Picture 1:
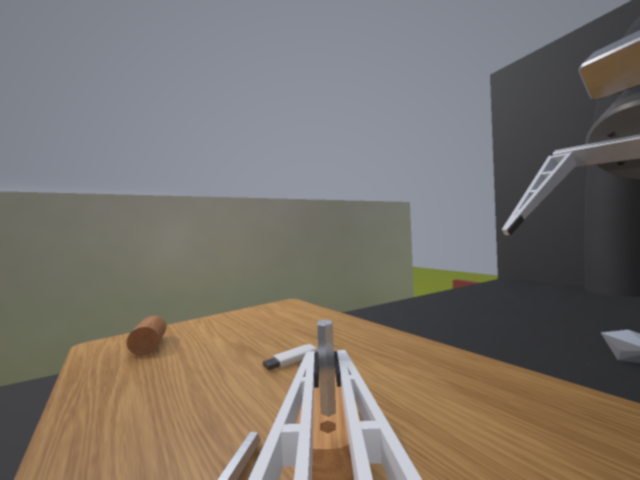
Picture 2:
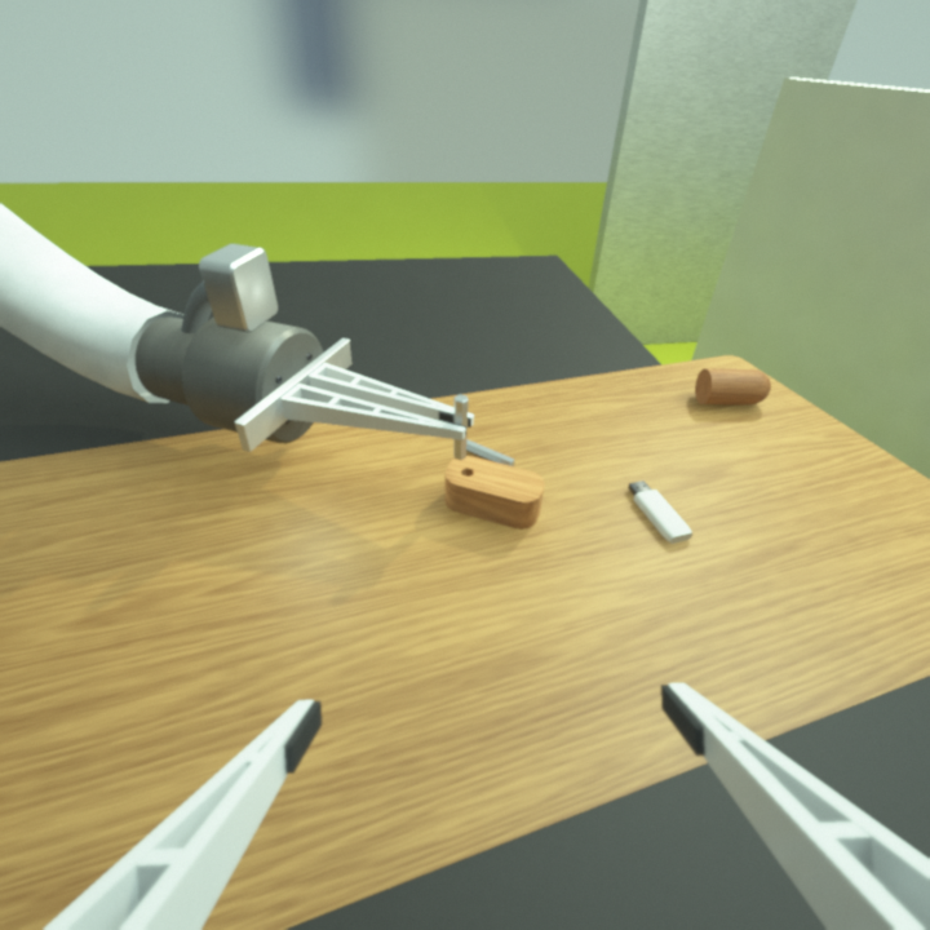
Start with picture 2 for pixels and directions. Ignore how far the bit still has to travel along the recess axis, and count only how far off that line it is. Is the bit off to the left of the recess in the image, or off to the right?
It's off to the left.
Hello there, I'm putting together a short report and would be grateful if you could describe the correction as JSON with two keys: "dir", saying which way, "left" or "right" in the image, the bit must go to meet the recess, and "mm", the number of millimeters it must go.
{"dir": "right", "mm": 5.4}
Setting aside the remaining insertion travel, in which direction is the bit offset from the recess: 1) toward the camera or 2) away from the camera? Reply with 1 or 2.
2
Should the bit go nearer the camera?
Yes
